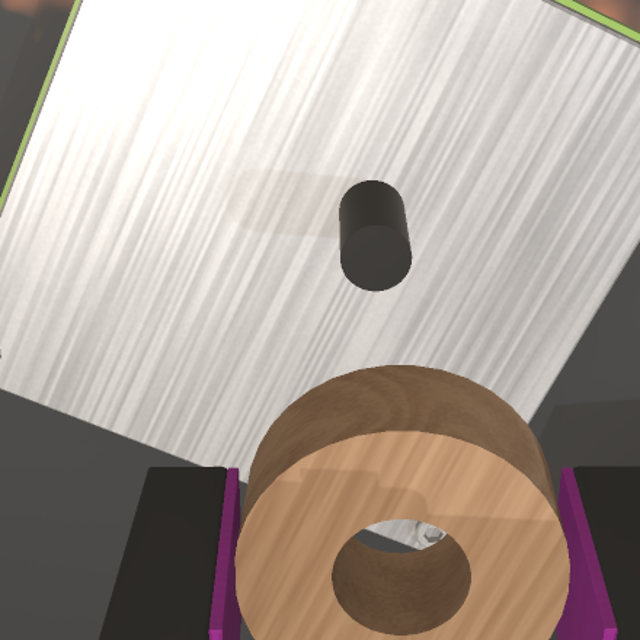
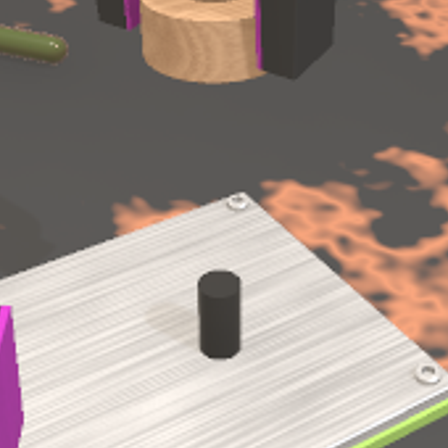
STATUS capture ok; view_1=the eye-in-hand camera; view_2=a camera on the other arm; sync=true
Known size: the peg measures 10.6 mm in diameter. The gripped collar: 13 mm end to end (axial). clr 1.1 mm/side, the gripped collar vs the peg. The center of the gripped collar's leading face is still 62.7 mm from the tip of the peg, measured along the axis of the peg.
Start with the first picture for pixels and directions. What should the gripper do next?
It's lined up and straight, so guide it straight on.
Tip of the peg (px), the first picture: [376, 258]
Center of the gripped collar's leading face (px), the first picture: [398, 500]
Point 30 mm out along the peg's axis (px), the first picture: [384, 351]
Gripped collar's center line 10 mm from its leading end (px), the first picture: [400, 556]
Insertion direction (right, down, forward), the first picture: [-0.02, -0.42, 0.91]
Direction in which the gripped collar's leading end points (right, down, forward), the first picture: [0.02, -0.39, 0.92]
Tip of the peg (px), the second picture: [219, 283]
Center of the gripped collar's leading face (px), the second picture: [216, 50]
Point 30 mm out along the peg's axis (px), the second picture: [218, 179]
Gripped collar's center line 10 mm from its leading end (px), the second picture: [215, 6]
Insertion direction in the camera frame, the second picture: [-0.01, 0.84, 0.54]
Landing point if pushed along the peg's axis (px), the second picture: [219, 284]
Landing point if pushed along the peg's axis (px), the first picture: [376, 259]
